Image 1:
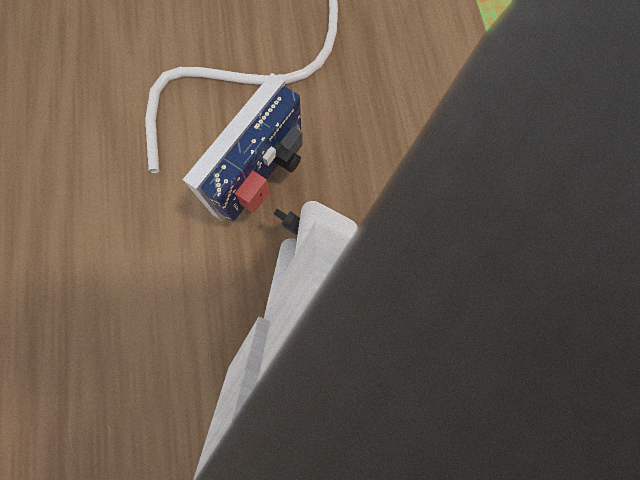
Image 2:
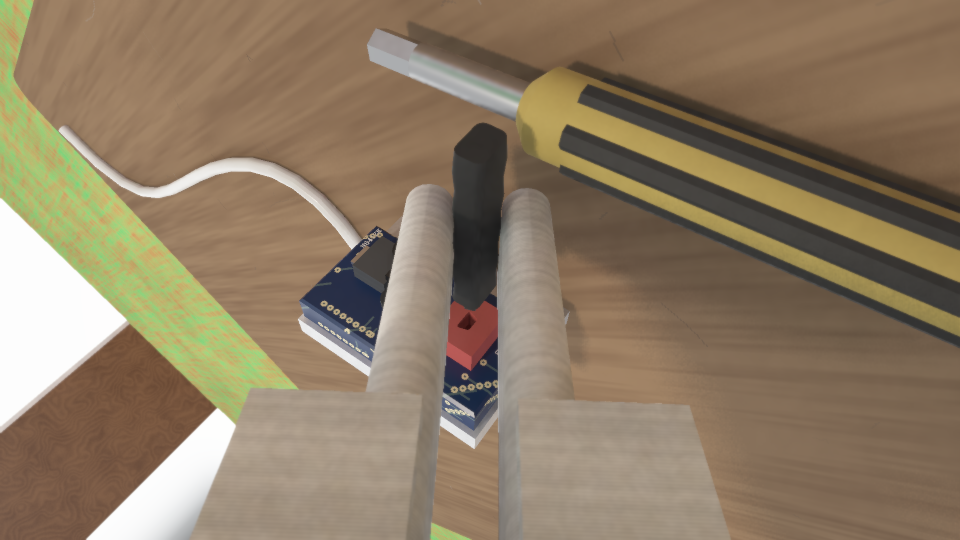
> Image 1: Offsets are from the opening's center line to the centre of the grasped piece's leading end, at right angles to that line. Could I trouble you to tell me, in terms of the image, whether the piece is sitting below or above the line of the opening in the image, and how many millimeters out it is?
Below, 1.4 mm
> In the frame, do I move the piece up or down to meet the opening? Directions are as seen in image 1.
up
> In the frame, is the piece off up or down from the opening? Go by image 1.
down
